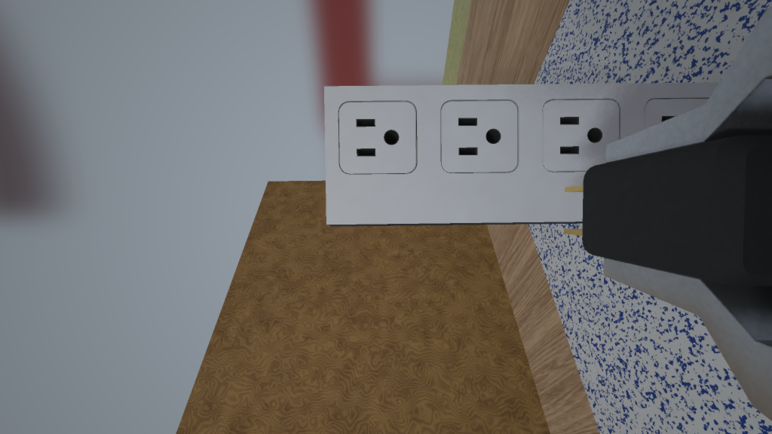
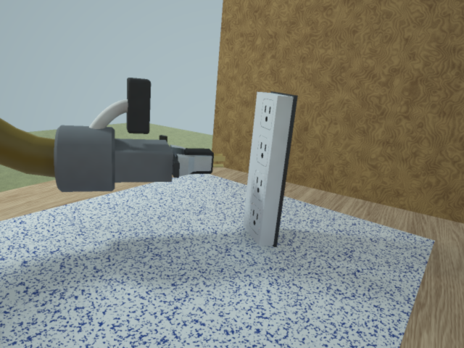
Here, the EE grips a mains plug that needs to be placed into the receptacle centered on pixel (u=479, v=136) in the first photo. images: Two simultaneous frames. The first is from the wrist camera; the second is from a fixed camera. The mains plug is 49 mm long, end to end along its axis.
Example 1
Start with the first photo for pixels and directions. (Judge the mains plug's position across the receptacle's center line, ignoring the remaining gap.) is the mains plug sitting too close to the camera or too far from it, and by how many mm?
too far from the camera, 12.0 mm
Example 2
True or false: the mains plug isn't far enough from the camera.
False
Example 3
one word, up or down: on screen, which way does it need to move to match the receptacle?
up
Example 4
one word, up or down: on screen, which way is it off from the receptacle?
down
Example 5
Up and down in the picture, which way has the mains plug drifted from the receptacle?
Down
